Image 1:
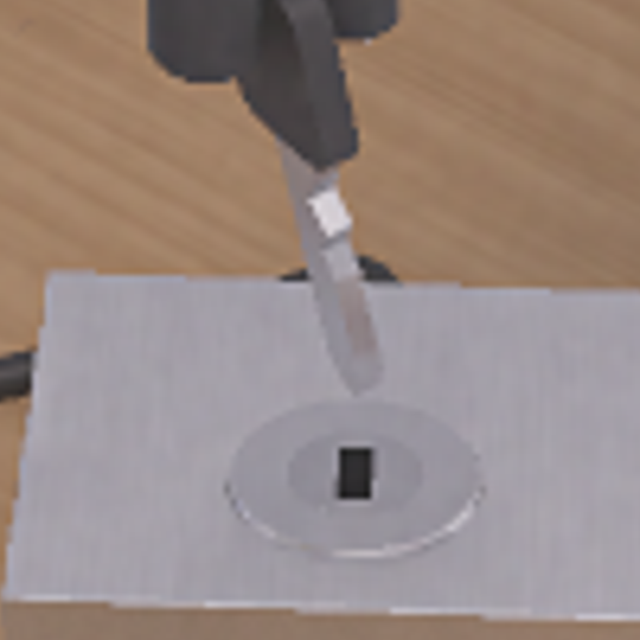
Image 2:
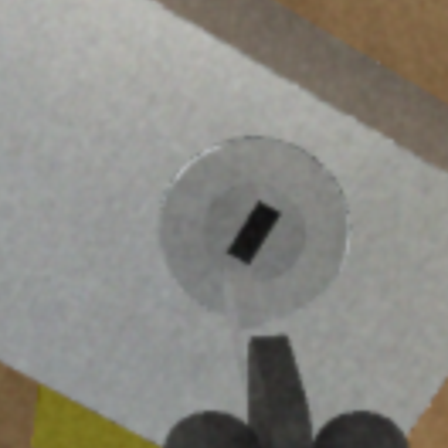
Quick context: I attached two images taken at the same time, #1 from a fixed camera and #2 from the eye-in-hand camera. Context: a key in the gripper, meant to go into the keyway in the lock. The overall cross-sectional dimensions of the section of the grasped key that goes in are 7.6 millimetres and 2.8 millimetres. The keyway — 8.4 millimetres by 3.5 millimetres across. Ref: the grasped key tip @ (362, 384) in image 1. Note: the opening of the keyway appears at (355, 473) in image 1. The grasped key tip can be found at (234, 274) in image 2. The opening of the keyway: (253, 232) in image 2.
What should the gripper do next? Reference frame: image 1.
Tilt the key's tail end 11° right and 3° to the near side, pivoting on its tip. Roll it 31° clockwise, as seen from its tail end. Shift the key 0.7 mm left and 3.6 mm to the near side. Then guide it straight in.
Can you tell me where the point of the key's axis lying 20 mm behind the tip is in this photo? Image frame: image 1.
(321, 213)
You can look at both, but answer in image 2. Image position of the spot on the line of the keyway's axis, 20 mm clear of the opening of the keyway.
(250, 286)
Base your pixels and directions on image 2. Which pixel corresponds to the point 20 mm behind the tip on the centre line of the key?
(255, 357)
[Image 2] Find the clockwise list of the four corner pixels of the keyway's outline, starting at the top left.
(258, 199), (282, 213), (249, 265), (226, 252)
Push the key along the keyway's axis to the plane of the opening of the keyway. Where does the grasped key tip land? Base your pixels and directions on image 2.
(236, 253)
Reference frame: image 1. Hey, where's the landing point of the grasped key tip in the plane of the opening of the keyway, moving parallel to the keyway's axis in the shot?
(362, 452)
